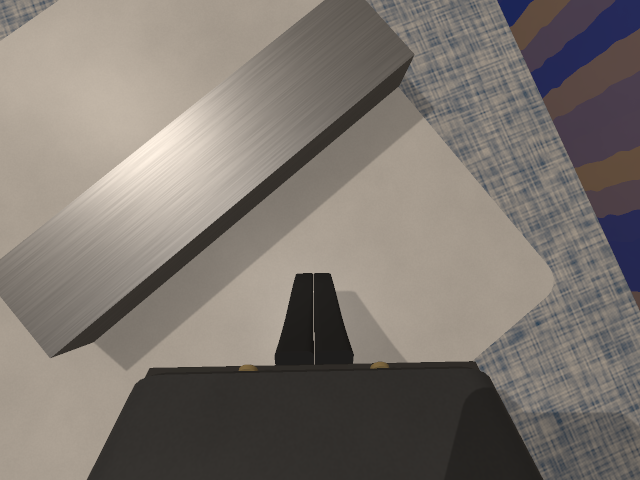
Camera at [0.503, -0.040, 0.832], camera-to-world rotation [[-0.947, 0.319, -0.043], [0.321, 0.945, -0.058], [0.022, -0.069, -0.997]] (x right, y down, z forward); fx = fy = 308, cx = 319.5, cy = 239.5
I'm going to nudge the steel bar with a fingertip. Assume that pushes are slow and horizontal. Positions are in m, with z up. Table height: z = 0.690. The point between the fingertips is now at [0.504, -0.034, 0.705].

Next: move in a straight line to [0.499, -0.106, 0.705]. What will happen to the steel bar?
It slides, and turns counterclockwise by about 15° (seen from above).

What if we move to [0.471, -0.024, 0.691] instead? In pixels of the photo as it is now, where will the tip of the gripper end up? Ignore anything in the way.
[389, 271]

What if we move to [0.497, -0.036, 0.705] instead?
[328, 265]

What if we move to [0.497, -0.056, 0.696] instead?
[314, 223]

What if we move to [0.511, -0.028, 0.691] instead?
[303, 292]

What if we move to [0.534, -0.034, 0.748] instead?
[208, 319]
